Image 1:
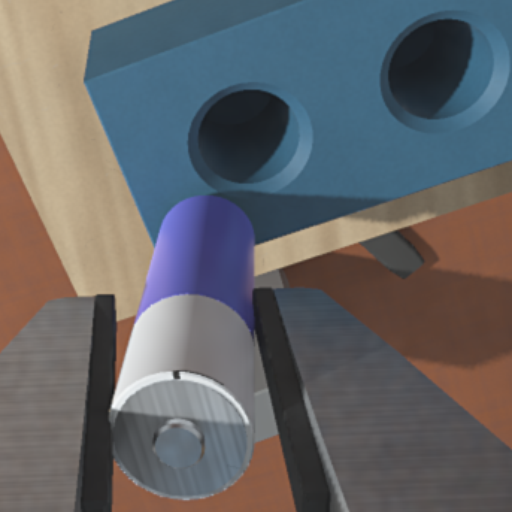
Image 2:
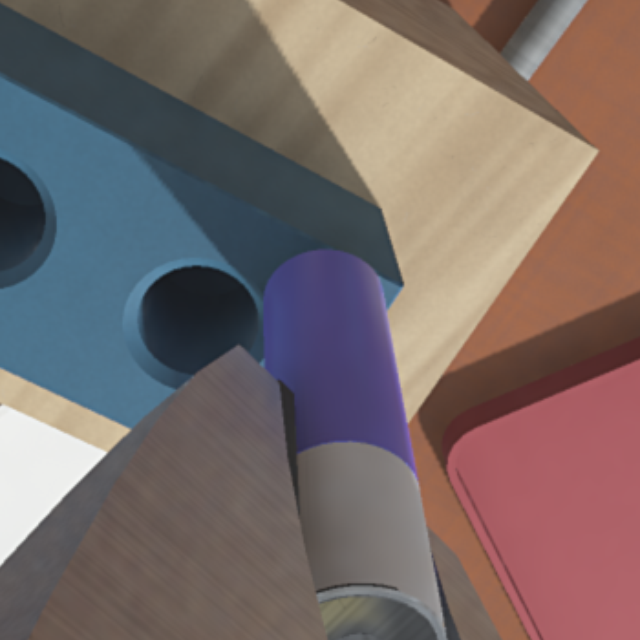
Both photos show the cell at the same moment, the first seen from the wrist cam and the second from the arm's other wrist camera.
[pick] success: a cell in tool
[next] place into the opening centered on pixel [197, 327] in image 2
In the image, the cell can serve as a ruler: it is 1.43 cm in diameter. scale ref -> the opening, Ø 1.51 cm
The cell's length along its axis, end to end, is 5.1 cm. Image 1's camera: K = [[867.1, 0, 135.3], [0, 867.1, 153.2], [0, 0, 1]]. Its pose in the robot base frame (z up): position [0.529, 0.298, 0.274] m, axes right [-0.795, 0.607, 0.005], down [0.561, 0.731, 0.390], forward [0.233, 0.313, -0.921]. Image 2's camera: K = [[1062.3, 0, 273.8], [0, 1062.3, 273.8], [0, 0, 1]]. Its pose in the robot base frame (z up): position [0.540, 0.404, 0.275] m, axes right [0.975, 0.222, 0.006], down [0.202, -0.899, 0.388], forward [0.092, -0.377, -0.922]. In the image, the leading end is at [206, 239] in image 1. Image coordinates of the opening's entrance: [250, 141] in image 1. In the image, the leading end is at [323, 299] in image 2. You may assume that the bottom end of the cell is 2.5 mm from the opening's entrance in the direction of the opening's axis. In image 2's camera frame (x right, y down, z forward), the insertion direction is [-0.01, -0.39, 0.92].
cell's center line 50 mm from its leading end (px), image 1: [179, 439]
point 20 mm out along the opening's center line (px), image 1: [270, 202]
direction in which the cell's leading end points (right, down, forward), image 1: [0.13, -0.29, 0.95]
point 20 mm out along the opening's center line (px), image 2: [186, 409]
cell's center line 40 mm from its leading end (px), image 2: [348, 555]
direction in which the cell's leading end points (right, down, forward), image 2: [-0.01, -0.54, 0.84]
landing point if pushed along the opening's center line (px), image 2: [322, 290]
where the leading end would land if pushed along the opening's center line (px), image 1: [205, 231]
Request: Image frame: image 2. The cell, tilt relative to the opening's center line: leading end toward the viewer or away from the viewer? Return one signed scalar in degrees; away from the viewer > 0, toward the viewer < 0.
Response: -10
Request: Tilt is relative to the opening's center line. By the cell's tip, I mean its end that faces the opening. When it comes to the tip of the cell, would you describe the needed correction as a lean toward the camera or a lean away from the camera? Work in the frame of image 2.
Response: Away
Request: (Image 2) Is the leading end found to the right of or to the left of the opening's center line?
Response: right
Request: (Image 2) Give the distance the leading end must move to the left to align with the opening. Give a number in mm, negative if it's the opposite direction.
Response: 15.1
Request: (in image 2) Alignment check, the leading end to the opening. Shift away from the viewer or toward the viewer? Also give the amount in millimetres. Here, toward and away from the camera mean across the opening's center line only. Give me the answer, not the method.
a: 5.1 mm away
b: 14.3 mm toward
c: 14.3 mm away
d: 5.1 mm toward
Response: a
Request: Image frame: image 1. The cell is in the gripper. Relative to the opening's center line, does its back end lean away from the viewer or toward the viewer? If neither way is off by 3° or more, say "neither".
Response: toward
